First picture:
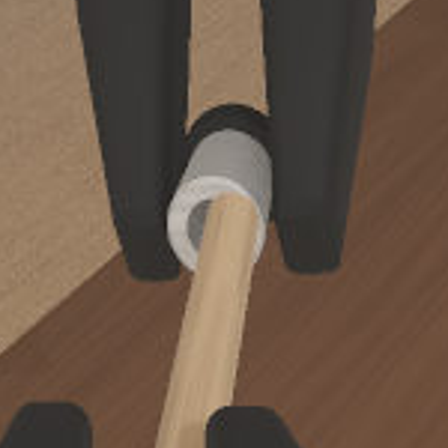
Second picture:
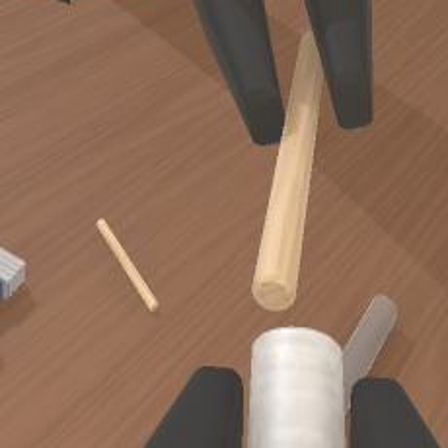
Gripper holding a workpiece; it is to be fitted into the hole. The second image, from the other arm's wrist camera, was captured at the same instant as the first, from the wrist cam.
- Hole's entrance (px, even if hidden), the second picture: (296,346)
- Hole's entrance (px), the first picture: (214,229)
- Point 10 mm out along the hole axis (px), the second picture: (297,250)
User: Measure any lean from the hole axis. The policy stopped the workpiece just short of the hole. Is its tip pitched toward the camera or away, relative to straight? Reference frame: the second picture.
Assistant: Its tip is pitched toward the camera.
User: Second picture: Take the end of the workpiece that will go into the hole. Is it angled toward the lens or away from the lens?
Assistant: Toward the lens
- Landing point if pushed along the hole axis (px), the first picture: (237,199)
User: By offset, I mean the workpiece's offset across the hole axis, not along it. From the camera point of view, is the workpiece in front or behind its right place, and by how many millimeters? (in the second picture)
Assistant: In front, 2 mm
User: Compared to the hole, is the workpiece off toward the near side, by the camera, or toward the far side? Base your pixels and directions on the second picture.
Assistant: Toward the near side, 2 mm.
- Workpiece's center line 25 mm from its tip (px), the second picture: (296,151)
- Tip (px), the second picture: (272,296)
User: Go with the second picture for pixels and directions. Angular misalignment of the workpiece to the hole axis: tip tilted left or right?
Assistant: Left
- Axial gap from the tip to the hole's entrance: 4 mm
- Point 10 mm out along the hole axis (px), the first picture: (202,267)
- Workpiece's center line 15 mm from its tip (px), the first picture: (210,336)
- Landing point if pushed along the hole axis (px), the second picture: (271,333)
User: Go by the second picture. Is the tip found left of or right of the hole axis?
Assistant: Left
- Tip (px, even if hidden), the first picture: (234,211)
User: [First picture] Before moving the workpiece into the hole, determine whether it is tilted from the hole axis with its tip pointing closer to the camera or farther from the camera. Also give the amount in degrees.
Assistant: 21 degrees closer
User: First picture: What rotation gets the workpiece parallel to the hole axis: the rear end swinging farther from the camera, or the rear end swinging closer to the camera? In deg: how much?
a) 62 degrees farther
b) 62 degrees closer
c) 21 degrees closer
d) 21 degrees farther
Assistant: c
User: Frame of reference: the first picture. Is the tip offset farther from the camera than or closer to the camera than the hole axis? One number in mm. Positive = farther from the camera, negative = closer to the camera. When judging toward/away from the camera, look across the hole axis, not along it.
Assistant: -3
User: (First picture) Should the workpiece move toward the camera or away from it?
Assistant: away
